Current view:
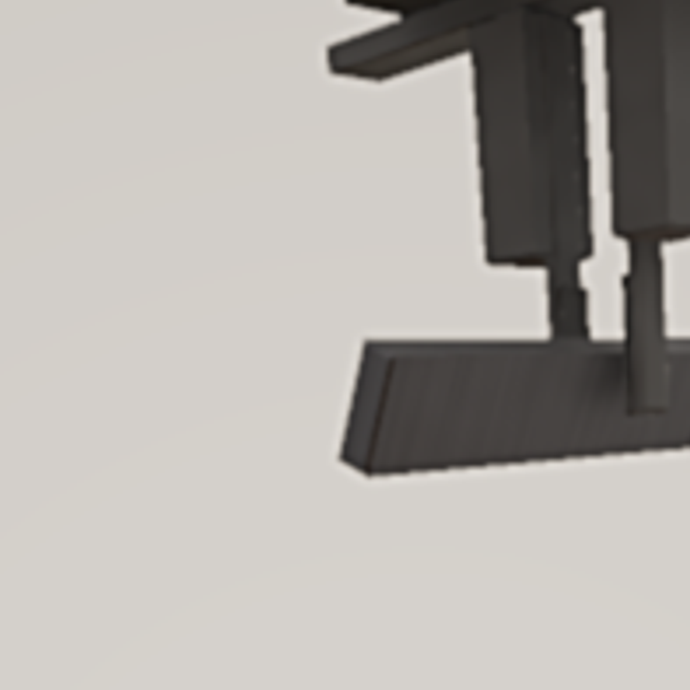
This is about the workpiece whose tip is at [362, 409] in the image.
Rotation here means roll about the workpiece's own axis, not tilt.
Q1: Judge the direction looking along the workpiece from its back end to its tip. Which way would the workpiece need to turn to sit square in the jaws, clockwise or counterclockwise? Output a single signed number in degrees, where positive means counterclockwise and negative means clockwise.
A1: -26.6
